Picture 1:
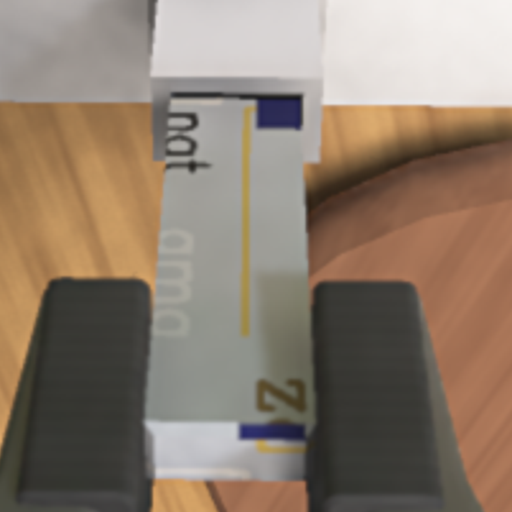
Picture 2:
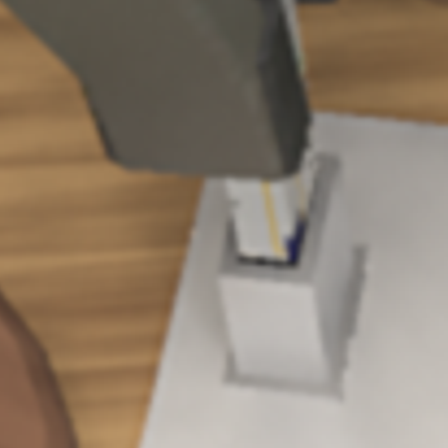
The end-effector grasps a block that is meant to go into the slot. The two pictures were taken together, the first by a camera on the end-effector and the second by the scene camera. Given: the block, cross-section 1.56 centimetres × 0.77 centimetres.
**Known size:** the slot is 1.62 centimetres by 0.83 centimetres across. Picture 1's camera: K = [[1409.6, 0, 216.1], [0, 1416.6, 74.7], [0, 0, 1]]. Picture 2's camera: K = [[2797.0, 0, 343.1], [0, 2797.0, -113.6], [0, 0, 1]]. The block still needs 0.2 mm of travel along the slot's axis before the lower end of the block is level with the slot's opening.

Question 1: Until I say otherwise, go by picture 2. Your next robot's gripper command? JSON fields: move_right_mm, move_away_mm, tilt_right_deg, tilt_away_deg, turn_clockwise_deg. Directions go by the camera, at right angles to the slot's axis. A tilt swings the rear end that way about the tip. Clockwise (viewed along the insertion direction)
{"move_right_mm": -0.2, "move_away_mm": -0.1, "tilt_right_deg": 0, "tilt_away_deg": 0, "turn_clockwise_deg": 0}
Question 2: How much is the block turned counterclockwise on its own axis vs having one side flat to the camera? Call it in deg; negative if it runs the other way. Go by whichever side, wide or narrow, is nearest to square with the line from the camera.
-19
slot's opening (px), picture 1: (236, 120)
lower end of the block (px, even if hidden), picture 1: (235, 120)
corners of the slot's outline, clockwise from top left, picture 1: (170, 92), (303, 93), (301, 148), (171, 146)
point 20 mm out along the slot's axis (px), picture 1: (236, 228)
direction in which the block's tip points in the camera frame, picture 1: [0.02, -0.57, 0.82]
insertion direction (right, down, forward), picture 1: [0.01, -0.57, 0.82]
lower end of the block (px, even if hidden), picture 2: (280, 212)
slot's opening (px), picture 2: (279, 214)
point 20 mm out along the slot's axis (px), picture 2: (264, 133)
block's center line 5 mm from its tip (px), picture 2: (276, 192)
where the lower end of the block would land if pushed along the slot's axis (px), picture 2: (280, 212)
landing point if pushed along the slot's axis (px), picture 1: (235, 119)
